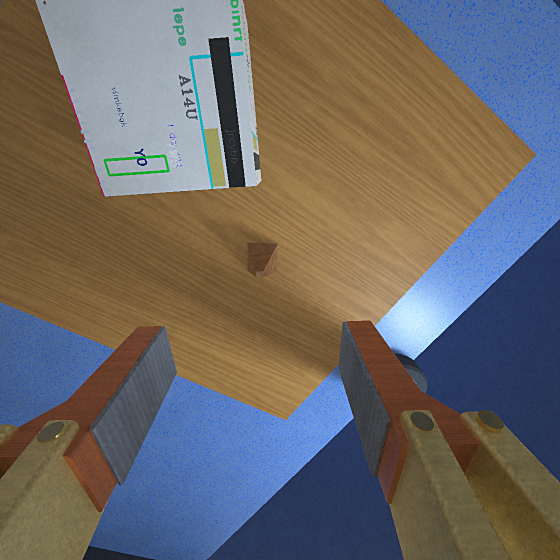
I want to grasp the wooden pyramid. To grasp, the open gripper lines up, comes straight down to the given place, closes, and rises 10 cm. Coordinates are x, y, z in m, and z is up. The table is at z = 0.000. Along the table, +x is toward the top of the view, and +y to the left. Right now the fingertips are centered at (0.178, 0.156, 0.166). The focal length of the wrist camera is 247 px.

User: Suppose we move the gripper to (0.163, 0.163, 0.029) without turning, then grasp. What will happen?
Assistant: It's held firmly, and lifts cleanly.

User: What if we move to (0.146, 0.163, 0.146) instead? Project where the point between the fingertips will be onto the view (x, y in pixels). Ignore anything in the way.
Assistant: (247, 370)

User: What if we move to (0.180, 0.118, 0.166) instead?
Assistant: (350, 344)
